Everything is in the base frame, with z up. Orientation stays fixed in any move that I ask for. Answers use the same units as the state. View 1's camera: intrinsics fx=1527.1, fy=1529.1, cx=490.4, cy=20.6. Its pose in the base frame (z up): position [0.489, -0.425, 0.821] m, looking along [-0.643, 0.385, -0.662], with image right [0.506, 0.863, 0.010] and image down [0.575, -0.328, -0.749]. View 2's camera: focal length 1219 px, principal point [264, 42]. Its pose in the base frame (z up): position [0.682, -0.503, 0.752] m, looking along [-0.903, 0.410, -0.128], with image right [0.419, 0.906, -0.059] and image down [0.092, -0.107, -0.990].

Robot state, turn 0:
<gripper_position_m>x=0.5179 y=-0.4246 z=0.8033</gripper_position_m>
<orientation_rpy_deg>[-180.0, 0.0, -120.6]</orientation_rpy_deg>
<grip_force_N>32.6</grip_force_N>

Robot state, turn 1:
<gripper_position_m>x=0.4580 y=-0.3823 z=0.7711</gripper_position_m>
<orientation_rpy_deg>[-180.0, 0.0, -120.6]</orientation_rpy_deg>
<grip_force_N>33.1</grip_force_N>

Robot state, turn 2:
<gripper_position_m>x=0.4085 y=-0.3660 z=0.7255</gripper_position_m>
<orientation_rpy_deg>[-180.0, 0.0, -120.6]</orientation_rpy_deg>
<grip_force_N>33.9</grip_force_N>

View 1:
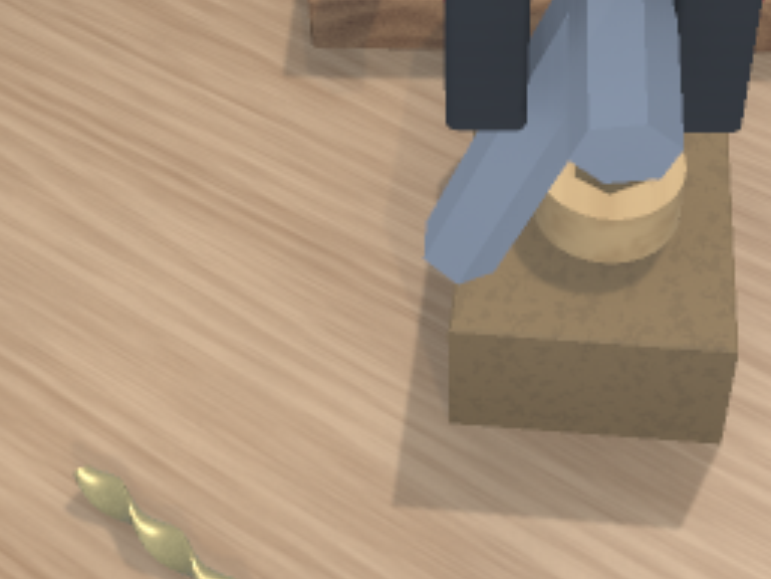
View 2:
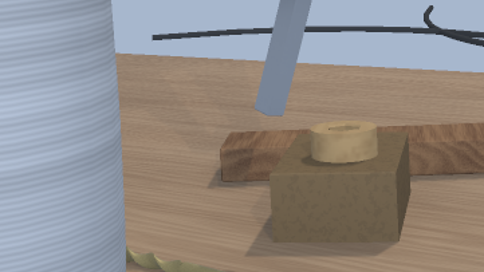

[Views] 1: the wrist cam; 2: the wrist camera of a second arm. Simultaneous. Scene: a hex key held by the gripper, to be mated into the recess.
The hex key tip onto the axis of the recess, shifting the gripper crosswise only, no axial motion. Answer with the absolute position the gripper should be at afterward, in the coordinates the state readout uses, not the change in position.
x=0.3986 y=-0.3391 z=0.7255
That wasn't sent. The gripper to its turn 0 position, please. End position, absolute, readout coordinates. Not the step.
x=0.5179 y=-0.4246 z=0.8033
